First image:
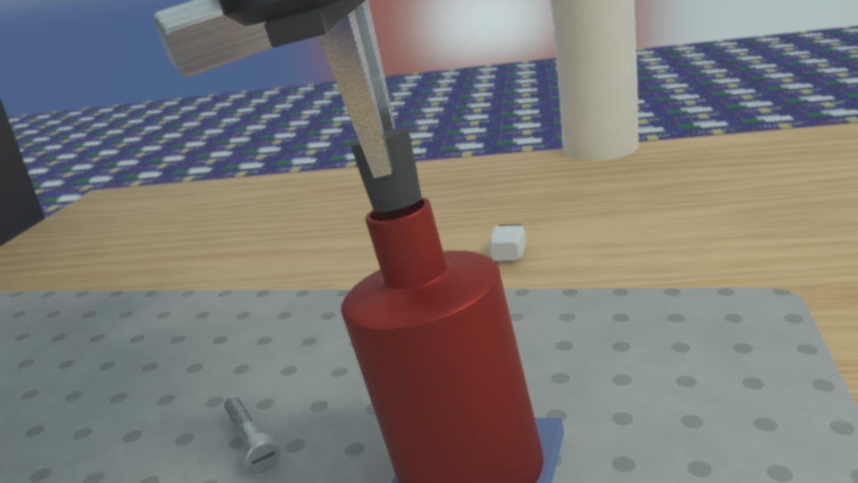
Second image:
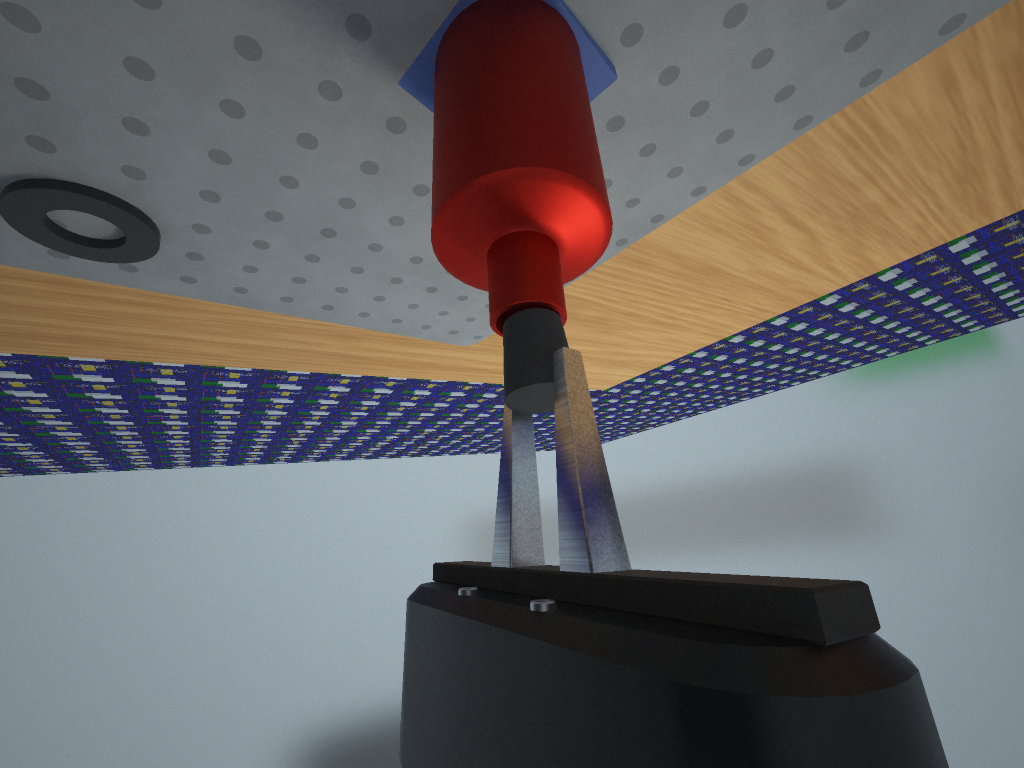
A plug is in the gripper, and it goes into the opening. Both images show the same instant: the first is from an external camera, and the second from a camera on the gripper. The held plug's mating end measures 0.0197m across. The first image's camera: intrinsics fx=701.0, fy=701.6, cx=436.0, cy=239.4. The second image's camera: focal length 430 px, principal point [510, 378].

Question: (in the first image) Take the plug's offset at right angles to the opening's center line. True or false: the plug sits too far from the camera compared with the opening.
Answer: True
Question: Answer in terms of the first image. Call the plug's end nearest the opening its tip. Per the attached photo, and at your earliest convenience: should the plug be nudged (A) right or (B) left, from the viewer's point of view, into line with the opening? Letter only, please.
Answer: B
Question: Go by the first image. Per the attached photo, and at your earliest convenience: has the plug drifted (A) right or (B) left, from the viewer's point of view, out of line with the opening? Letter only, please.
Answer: A
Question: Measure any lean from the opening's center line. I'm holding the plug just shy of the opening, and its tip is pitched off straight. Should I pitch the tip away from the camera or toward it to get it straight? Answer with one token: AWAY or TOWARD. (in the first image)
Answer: AWAY
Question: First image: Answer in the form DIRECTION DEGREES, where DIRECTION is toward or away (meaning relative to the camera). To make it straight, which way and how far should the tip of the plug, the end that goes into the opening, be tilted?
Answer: away 4
